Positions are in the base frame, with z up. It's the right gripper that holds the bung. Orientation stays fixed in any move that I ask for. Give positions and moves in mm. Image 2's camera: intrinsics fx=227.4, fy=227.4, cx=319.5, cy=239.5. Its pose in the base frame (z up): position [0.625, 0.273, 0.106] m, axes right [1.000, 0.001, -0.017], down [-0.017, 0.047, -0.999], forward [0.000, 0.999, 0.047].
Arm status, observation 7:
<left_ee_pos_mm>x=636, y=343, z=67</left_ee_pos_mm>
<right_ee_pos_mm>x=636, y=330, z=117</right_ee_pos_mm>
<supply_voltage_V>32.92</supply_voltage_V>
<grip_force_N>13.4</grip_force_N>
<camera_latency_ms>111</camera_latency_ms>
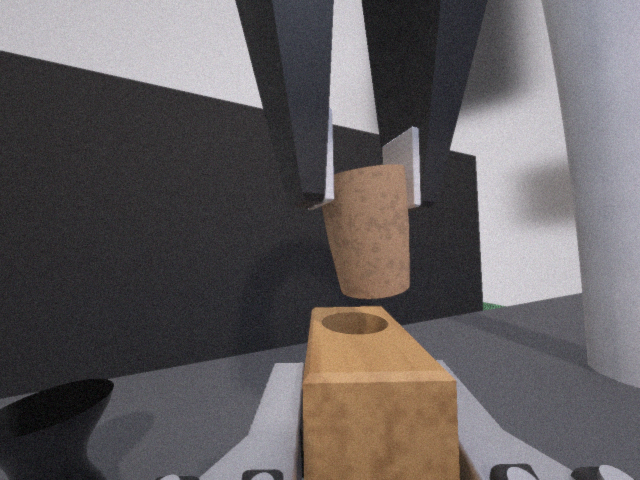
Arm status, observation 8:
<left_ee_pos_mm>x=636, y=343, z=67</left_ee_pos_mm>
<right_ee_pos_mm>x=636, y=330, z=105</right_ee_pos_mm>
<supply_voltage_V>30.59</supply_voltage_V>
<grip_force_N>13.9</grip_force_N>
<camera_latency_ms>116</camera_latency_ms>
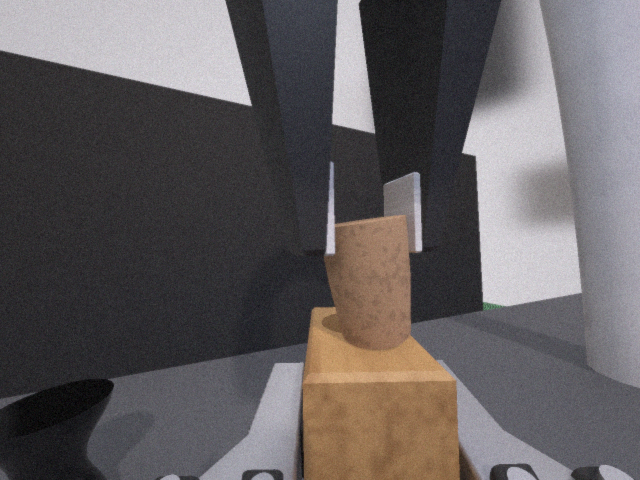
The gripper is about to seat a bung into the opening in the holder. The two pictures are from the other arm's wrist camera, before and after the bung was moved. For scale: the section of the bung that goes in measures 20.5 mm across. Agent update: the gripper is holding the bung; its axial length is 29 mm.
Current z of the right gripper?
105
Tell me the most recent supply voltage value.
30.59 V
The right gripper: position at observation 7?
x=636, y=330, z=117
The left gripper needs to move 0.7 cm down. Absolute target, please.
x=636, y=343, z=60
